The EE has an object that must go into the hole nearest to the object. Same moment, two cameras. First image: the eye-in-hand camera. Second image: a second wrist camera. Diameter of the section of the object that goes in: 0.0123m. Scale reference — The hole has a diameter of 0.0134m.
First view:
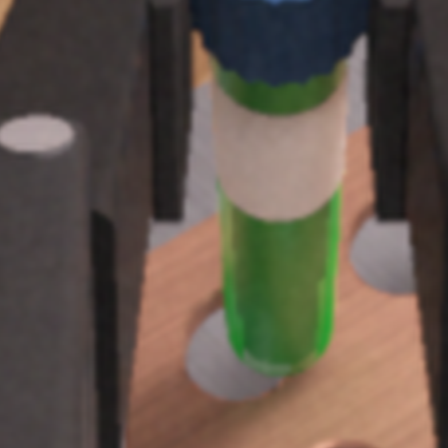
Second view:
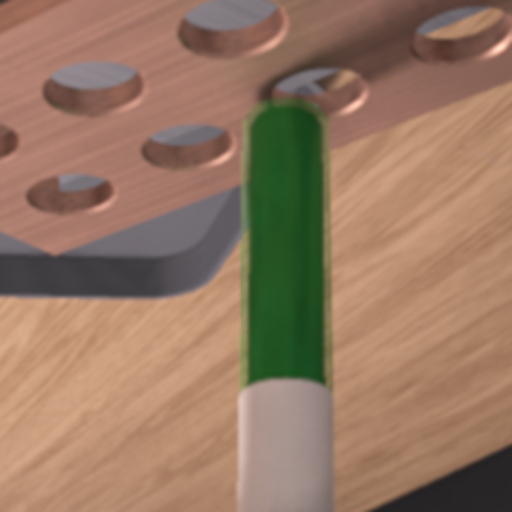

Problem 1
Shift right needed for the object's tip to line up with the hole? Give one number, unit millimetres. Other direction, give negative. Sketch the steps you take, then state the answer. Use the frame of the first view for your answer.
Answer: Tip at (279, 326), hole at (239, 341)
Gap along the axis ≈ 3.1 mm
Pushed straight in, it lands at (282, 338)
Its miss has a component of 42.6 px right
Scale that way ≈ 8.82 px/mm
Offset = 42.6 / 8.82 = 4.8 mm
Answer: -4.8

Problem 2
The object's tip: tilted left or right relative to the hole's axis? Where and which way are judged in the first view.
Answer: left

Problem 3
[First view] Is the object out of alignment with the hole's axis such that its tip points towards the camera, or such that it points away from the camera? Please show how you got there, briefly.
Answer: If it were straight, the object would be seen about 27° from end-on
It's seen about 21° from end-on
Its back end leans 27 - 21 = 6° towards the camera, so its tip points away from the camera
Answer: away
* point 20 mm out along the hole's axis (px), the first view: (215, 258)
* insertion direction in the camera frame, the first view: [0.11, 0.63, 0.77]
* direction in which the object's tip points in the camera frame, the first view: [0.00, 0.57, 0.82]
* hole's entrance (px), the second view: (318, 96)
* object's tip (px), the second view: (286, 119)
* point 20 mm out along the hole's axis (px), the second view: (335, 225)
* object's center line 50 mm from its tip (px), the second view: (286, 452)
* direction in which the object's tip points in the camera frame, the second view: [0.00, -0.95, 0.32]
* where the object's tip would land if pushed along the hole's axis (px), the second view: (283, 100)
